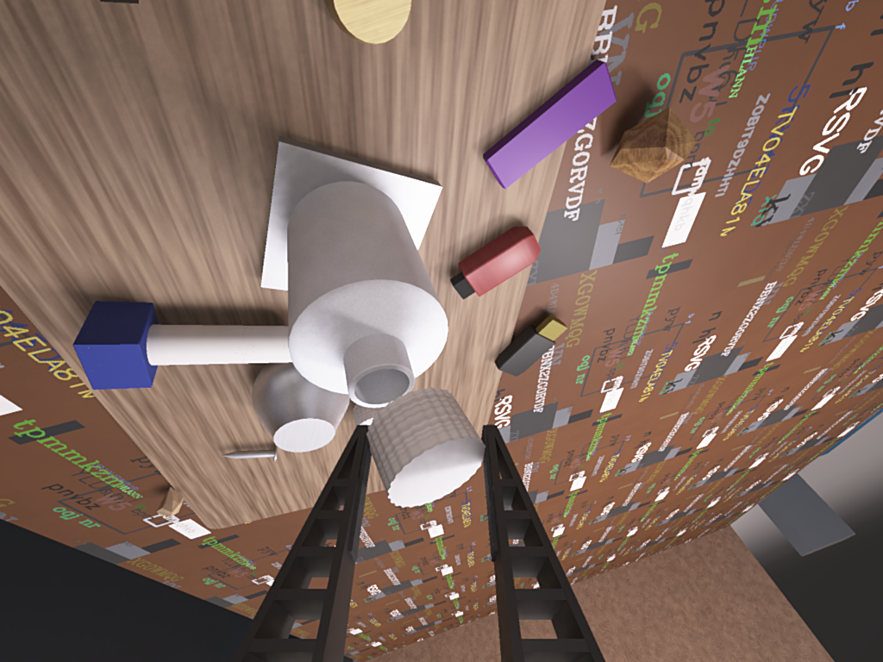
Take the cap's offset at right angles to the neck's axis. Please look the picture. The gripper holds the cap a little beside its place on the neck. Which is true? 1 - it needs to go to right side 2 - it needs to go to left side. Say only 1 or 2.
2

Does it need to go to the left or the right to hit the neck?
left

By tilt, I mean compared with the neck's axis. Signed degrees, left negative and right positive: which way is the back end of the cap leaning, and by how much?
+10°

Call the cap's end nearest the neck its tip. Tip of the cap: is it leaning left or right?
Left.

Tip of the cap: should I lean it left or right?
Right.

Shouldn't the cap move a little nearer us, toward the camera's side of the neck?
Yes

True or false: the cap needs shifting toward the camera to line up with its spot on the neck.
True

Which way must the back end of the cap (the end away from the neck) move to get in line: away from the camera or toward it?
Away from the camera

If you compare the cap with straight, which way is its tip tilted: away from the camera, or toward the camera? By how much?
Away from the camera, 2 degrees
